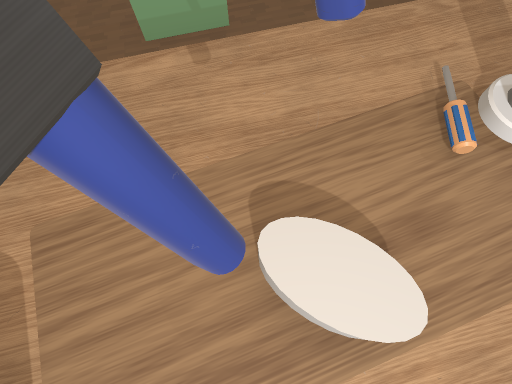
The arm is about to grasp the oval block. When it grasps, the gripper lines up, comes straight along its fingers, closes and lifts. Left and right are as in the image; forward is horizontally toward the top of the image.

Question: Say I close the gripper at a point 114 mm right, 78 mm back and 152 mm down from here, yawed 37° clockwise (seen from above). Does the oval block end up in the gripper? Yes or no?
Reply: No
